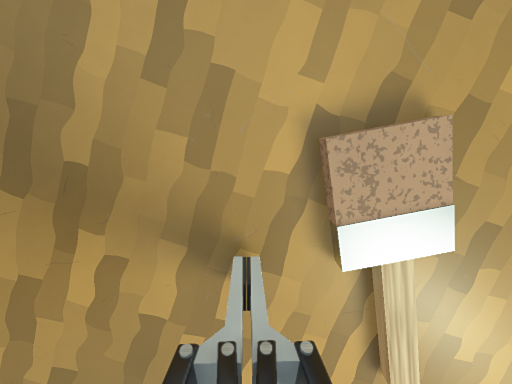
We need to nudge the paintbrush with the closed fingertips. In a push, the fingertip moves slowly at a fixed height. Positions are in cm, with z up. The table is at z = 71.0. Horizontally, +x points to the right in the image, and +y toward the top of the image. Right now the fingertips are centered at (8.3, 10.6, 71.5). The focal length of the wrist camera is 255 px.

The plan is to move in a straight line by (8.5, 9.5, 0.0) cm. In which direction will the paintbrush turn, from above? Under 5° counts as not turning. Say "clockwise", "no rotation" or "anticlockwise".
clockwise
